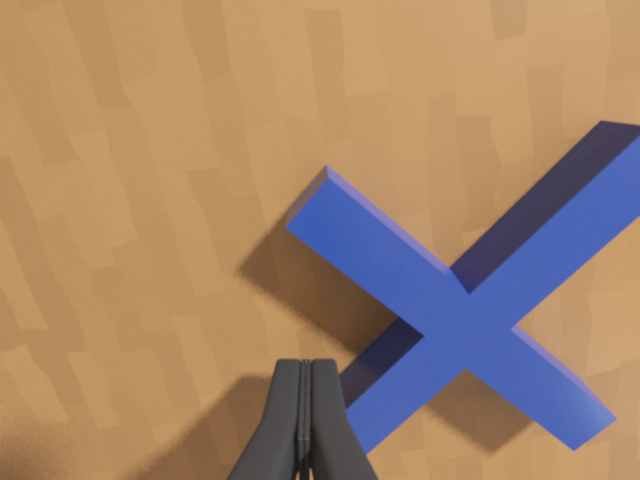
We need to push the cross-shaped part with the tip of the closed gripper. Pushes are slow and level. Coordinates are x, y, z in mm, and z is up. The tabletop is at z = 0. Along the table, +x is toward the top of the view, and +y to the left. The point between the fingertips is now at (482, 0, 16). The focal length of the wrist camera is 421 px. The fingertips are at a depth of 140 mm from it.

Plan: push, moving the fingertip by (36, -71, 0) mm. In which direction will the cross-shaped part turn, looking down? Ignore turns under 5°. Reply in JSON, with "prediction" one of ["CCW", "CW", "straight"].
{"prediction": "CW"}
